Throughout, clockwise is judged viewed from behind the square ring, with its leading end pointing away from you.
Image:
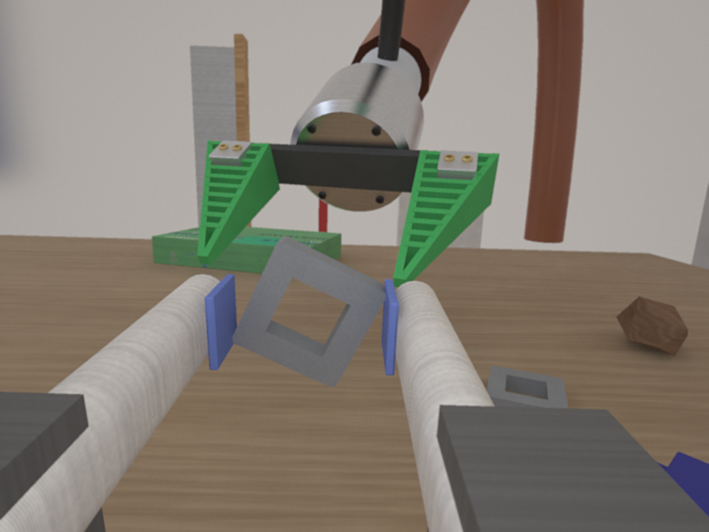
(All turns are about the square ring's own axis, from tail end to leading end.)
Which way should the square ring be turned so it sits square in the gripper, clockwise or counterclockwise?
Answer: counterclockwise
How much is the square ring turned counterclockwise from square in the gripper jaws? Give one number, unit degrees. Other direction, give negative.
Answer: -25
